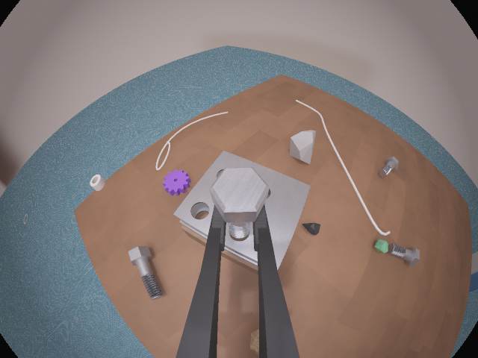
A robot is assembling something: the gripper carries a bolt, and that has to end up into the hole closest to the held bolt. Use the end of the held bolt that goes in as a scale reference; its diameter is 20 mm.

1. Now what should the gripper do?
It's lined up and straight, so slide it straight in.
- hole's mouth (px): (239,231)
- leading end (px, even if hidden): (239,229)
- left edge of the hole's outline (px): (228,231)
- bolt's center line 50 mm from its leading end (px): (239,205)
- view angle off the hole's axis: 18°
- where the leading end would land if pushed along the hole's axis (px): (239,231)
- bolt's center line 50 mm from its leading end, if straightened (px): (239,206)
